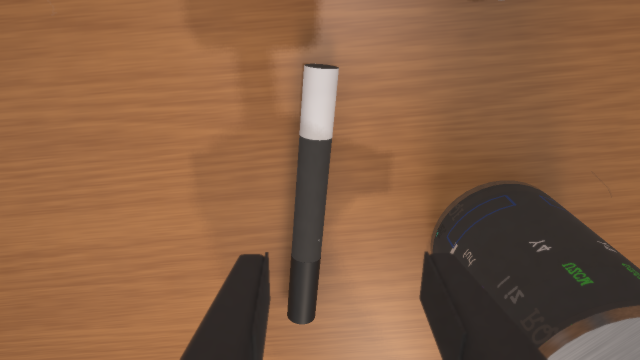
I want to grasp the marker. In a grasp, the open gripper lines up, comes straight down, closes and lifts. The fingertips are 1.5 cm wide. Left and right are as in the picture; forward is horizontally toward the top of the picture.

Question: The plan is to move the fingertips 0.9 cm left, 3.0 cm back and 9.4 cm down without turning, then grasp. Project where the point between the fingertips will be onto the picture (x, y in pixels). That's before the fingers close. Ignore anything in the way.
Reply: (311, 217)

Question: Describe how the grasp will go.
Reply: The fingers miss it, and close on air.

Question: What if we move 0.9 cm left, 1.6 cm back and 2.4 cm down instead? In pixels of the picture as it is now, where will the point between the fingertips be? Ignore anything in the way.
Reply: (311, 274)
